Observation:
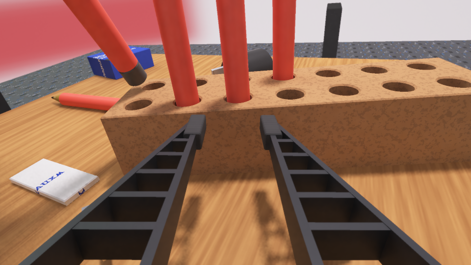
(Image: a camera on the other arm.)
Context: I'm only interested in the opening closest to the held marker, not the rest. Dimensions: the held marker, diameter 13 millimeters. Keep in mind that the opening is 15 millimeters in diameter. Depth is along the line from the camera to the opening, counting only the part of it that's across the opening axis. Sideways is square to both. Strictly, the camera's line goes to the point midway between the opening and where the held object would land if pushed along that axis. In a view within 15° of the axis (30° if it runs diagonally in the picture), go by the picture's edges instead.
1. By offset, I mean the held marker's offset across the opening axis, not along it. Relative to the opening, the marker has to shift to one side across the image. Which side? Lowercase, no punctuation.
right

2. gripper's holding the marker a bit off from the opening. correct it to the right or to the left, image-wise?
to the right

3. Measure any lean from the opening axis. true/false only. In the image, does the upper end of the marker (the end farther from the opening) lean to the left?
true

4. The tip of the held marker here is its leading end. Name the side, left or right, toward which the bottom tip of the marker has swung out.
right

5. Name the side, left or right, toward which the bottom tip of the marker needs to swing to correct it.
left

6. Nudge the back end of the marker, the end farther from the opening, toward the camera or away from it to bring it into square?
Away from it
